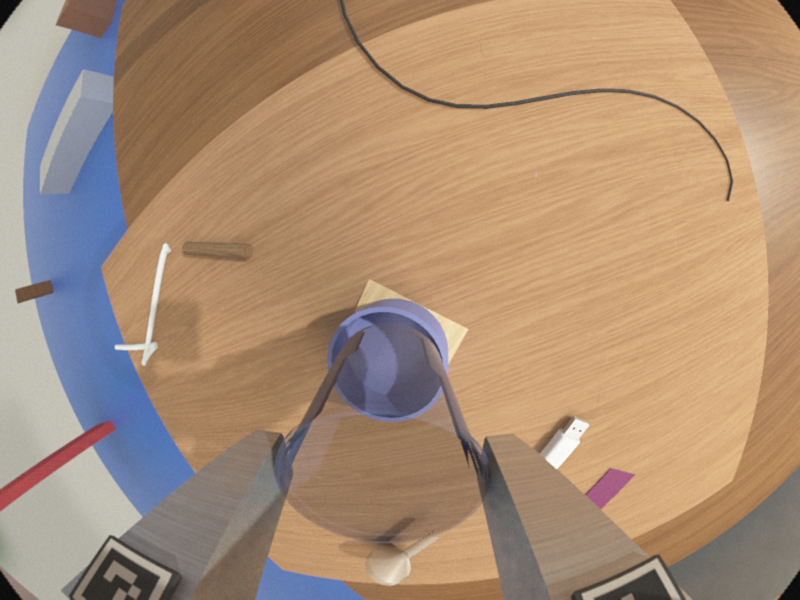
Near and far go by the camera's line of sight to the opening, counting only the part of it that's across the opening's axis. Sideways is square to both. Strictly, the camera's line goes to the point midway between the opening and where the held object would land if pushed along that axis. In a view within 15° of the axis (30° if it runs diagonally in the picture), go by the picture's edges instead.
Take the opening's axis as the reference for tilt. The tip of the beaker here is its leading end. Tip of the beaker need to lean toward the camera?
No
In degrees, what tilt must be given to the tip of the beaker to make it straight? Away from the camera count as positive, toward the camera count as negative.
+2°
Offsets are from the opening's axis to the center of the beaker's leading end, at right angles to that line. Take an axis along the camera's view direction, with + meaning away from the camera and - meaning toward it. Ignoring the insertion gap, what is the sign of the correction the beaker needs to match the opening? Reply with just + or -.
+
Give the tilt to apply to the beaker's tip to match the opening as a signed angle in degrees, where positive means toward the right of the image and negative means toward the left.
+11°
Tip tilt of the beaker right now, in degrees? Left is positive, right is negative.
+11°
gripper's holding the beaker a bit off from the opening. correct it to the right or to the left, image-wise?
to the left
